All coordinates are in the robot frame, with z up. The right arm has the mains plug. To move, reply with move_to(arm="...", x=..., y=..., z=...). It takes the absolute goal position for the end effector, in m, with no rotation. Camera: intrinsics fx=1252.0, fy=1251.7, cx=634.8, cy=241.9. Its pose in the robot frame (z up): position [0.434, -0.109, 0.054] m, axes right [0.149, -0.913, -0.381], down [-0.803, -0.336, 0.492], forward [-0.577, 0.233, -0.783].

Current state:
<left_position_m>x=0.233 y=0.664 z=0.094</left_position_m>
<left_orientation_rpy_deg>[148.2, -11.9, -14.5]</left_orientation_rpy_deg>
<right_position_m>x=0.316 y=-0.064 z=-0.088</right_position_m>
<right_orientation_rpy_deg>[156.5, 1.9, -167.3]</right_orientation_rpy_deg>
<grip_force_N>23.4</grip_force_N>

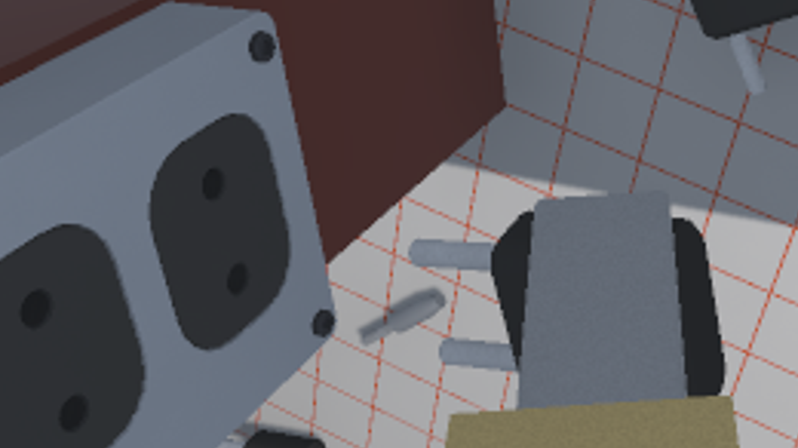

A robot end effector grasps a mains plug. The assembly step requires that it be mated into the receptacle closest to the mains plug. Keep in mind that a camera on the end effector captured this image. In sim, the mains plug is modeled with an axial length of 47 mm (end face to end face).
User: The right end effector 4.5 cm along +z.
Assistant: move_to(arm="right", x=0.316, y=-0.064, z=-0.043)
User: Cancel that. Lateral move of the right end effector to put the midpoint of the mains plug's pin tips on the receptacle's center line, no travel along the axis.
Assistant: move_to(arm="right", x=0.320, y=-0.063, z=-0.091)
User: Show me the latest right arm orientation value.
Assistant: [156.5, 1.9, -167.3]
